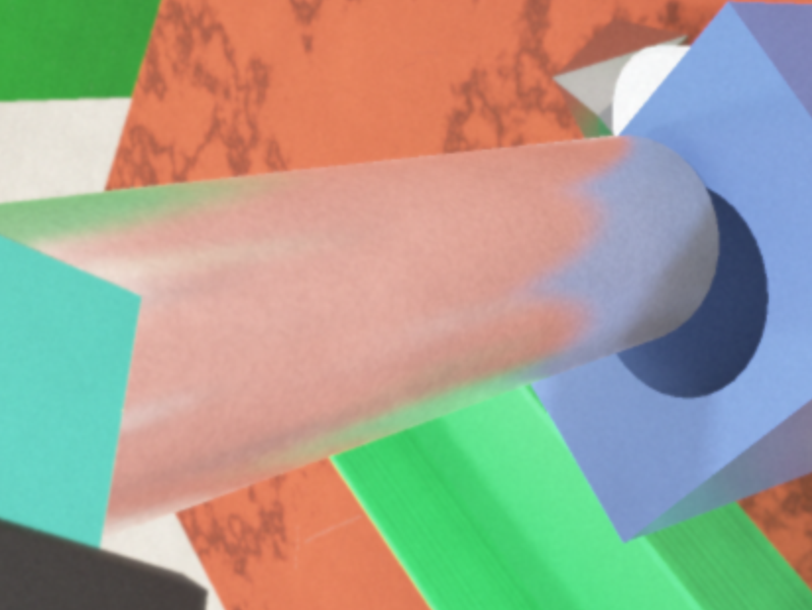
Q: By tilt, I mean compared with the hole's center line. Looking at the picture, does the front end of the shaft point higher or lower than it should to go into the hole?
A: higher
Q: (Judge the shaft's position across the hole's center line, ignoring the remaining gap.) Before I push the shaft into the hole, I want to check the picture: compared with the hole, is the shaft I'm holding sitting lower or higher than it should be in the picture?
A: higher
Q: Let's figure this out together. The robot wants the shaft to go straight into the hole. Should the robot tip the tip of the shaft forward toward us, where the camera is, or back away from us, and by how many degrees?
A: Forward toward us, 10 degrees.
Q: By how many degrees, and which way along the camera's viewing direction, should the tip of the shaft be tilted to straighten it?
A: 10° toward the camera
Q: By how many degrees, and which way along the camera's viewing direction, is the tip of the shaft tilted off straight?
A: 10° away from the camera
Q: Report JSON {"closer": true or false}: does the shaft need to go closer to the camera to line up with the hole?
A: {"closer": true}
